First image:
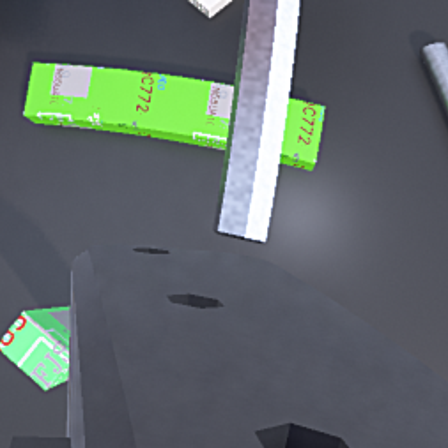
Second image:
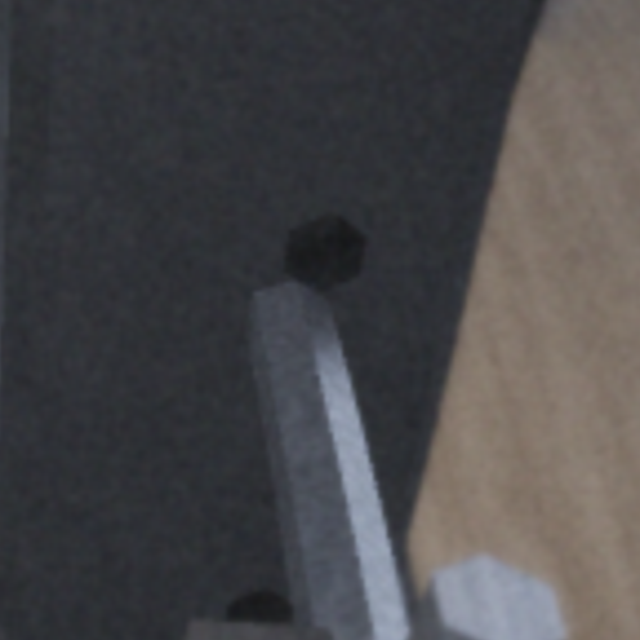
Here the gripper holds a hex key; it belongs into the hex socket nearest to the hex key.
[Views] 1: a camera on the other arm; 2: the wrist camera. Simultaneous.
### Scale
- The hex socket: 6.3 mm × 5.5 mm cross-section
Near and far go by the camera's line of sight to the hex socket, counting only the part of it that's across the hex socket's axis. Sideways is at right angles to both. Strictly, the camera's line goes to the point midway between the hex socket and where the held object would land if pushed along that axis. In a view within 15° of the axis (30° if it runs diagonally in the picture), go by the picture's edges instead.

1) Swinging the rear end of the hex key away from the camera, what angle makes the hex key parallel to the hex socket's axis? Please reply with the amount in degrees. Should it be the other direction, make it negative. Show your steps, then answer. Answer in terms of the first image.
If it were straight, the hex key would be seen about 84° from end-on
It's seen about 89° from end-on
Its rear end leans 89 - 84 = 5° away from the camera, so its leading end points towards the camera
Answer: -5
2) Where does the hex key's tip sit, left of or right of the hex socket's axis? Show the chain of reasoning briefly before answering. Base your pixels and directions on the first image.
Leading end at (238, 238), hex socket at (195, 300)
Gap along the axis ≈ 6.8 mm
Pushed straight in, it lands at (231, 301)
Its miss has a component of 36.1 px right
Scale that way ≈ 9.7 px/mm
Offset = 36.1 / 9.7 = 3.7 mm
Answer: right
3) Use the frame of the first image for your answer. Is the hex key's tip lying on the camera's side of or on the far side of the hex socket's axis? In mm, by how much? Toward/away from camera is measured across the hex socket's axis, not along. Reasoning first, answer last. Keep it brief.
The first image: leading end at (238, 238), hex socket at (195, 300)
The second image: leading end at (286, 313), hex socket at (325, 253)
Let g be the gap along the axis, d the offset away from the first image's camera, and s the offset to the right in the first image
s ≈ 3.7 mm
In the first image it looks 7.1 mm out along the axis: 0.98 g + 0.22 d - 0.01 s = 7.1
In the second image it looks -4.1 mm across the axis (right is positive): -0.74 d - 0.67 s = -4.1
Solving: g = 6.8 mm, d = 2.2 mm
Answer: 2.2 mm to the far side
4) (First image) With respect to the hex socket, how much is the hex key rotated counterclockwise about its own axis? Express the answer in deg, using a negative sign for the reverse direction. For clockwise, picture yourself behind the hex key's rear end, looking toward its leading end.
-3
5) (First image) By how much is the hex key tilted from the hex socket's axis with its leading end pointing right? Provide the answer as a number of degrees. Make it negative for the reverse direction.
-4
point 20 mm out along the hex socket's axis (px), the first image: (209, 106)
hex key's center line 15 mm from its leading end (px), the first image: (259, 99)
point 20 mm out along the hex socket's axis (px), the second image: (408, 410)
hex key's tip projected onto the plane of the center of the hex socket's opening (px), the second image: (264, 265)
